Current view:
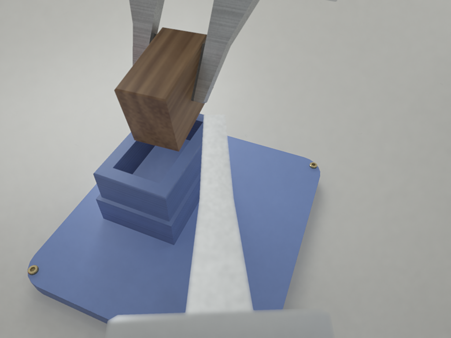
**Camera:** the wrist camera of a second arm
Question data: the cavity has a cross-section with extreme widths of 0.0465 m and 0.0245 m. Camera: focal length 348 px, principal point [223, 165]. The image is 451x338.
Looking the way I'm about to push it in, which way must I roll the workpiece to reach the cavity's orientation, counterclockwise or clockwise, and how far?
Clockwise, 2°.

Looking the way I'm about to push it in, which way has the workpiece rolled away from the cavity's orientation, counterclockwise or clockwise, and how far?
Counterclockwise, 2°.

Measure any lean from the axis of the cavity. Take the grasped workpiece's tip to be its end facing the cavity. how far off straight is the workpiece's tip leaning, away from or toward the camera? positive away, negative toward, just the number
+7°

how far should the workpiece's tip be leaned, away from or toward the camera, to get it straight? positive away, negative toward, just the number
-7°

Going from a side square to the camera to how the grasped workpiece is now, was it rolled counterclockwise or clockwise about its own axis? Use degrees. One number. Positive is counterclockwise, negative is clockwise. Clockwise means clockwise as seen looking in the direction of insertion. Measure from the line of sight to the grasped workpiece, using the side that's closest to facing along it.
-34

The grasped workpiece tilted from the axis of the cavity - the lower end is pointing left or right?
Right

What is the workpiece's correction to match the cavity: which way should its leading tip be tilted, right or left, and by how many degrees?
Left, 6 degrees

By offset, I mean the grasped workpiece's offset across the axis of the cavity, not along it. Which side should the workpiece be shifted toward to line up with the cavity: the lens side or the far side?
the lens side

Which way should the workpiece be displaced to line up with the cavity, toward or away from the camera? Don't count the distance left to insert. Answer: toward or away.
toward
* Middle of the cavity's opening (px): [161, 143]
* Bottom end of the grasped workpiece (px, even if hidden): [176, 113]
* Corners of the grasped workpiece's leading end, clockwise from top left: [174, 81], [212, 89], [178, 151], [136, 140]
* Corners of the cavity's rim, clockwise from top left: [162, 110], [203, 121], [159, 183], [112, 167]
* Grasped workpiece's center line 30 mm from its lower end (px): [165, 65]
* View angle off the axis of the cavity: 48°
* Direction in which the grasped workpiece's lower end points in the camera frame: [0.05, 0.58, 0.81]
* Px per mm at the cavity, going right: 2.1
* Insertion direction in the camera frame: [-0.02, 0.69, 0.72]
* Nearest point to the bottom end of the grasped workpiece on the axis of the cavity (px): [159, 134]
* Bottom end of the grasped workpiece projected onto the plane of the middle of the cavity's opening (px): [177, 122]
